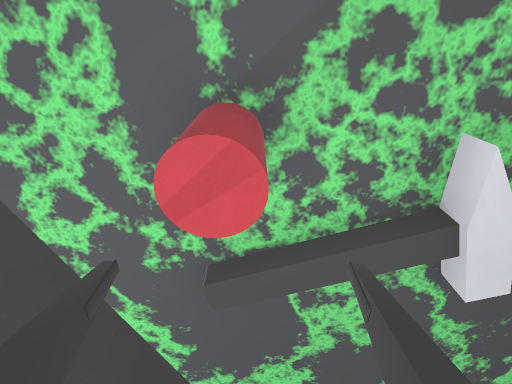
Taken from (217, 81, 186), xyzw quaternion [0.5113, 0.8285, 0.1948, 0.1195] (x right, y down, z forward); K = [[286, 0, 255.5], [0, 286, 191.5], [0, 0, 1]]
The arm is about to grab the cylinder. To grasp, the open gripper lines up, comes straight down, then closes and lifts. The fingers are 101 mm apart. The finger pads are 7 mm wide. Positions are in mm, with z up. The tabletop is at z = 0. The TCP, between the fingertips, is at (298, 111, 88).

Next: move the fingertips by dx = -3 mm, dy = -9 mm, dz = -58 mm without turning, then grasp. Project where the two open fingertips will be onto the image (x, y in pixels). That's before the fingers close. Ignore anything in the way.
(145, 192) and (311, 193)

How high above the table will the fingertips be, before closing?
30 mm

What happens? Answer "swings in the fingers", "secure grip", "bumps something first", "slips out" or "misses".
slips out
